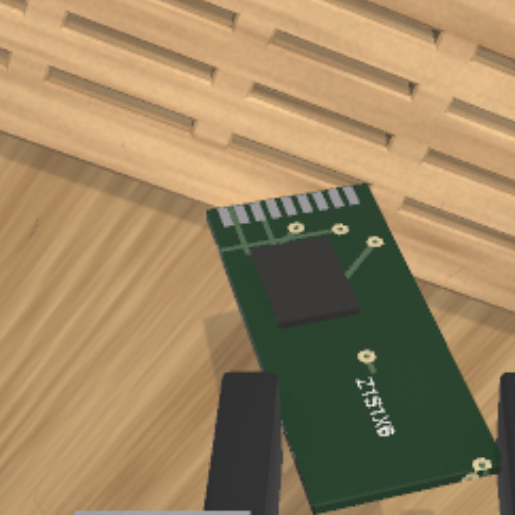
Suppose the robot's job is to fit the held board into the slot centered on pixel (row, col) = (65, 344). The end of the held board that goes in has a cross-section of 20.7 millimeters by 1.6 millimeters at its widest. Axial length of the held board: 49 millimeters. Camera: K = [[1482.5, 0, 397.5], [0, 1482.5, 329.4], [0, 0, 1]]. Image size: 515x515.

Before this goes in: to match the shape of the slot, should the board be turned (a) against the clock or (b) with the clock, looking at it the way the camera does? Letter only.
b
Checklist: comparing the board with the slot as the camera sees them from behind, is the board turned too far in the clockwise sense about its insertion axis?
No
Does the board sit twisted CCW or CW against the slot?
It sits twisted 23° CCW.
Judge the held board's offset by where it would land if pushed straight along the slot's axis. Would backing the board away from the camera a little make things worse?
Yes
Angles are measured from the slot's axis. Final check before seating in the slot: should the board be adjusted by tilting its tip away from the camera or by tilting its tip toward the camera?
It should be adjusted by tilting its tip 11° away from the camera.
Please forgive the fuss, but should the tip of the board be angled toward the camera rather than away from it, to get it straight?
No
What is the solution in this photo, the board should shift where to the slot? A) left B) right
B
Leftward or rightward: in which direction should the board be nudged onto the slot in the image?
Rightward
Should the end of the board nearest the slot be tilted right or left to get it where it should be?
right
